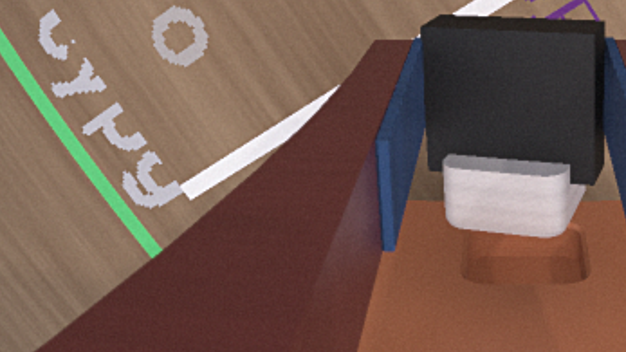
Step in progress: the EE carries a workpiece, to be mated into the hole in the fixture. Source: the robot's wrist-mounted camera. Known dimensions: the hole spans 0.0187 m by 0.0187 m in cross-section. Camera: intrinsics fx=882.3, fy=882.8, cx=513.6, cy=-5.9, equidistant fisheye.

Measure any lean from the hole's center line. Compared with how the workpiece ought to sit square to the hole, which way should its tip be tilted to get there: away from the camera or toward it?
Away from the camera

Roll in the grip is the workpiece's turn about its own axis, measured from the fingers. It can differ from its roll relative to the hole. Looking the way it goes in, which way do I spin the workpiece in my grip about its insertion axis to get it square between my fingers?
Counterclockwise

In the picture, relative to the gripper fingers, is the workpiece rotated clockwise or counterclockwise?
It's rotated clockwise.

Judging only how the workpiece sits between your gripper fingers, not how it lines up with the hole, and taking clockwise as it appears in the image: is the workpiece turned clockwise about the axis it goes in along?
Yes

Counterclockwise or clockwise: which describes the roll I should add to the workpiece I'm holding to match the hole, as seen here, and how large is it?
Counterclockwise, 16°.

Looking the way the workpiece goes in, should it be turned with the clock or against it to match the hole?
Against it

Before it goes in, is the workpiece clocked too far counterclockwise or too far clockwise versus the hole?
clockwise

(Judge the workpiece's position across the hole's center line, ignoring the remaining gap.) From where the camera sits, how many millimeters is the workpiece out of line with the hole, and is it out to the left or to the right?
1.2 mm, to the left

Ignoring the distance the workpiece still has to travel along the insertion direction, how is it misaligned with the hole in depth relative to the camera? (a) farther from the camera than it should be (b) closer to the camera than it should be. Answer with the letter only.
b

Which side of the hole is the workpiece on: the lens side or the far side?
the lens side
